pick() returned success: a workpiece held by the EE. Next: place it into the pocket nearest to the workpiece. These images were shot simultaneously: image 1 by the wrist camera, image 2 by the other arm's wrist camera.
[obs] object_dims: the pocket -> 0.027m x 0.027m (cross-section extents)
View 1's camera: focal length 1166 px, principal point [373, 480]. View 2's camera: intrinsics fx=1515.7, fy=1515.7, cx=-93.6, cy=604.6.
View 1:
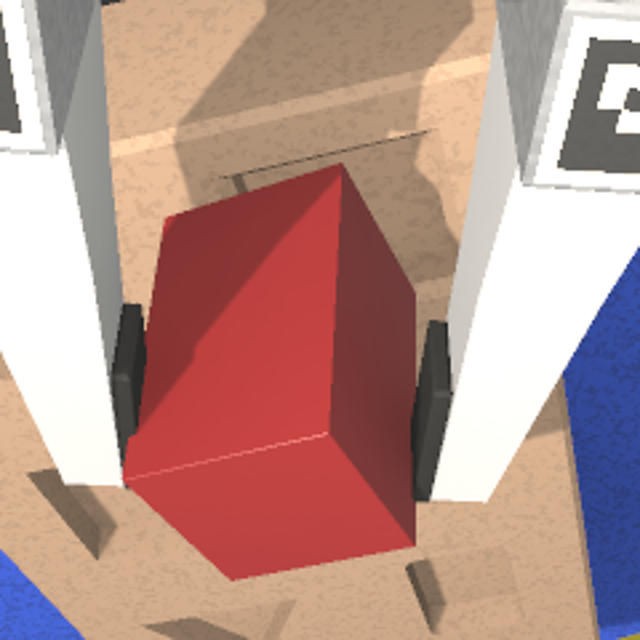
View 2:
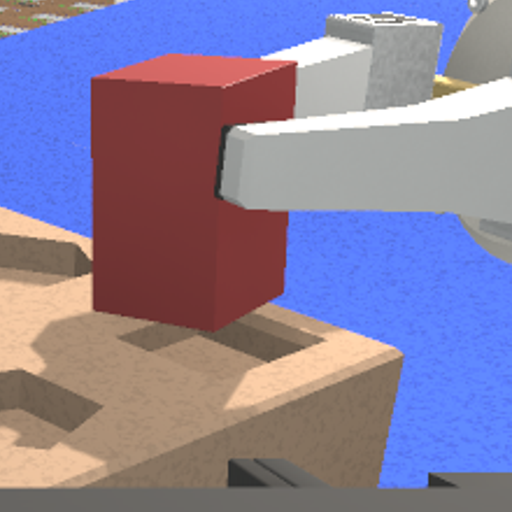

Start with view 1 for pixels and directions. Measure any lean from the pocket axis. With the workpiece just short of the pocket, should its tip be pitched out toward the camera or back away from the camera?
Back away from the camera
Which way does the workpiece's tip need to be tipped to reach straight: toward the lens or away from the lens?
Away from the lens, by 2°.
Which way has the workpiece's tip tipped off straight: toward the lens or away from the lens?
Toward the lens, by 2°.
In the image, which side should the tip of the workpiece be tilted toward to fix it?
Left
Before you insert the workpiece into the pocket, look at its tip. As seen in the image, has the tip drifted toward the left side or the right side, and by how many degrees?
The right side, 5 degrees
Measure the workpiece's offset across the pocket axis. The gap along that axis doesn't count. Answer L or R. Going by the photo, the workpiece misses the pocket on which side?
L
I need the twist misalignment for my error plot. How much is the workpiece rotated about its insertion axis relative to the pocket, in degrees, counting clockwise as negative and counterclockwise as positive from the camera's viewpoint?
10°
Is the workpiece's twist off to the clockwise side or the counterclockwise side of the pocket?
counterclockwise
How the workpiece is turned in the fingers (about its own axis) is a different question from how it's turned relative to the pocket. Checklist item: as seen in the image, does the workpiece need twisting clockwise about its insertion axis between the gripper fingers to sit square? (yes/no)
Yes
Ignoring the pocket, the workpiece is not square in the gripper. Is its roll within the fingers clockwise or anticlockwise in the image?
Anticlockwise
